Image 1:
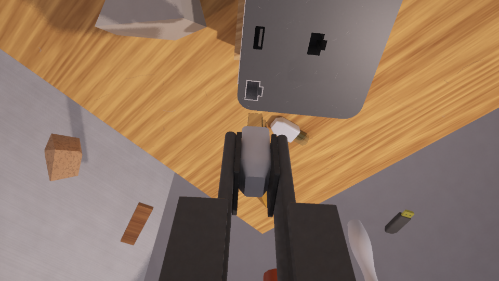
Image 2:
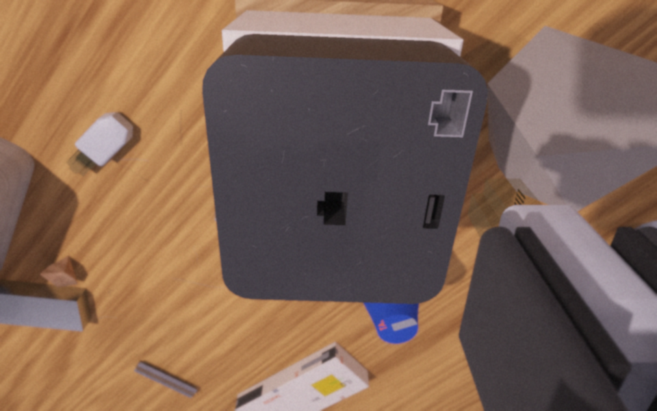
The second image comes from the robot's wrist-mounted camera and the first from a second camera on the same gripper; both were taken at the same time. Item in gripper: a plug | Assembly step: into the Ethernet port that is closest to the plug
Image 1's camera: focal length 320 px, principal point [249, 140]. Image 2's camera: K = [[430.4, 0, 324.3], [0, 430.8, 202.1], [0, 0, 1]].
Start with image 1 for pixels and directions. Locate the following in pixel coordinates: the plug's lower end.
[254, 123]

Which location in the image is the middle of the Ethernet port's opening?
[252, 90]

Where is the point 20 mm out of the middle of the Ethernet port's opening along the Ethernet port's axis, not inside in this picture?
[252, 108]

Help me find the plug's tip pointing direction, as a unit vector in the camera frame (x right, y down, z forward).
[0.01, -0.61, 0.79]

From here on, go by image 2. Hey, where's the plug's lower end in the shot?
[496, 203]

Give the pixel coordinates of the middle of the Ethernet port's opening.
[452, 114]

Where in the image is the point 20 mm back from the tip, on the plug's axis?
[539, 266]

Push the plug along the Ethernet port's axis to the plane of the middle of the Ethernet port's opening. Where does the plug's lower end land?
[447, 129]

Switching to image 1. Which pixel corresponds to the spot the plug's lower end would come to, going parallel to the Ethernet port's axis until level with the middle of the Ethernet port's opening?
[254, 83]

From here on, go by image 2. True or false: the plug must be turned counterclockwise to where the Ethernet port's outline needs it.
False

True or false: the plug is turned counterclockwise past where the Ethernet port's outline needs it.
True

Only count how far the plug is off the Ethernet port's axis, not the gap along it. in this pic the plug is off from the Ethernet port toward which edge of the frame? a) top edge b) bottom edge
b

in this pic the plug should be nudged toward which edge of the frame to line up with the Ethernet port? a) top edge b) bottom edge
a

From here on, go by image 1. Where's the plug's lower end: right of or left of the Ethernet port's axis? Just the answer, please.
Right
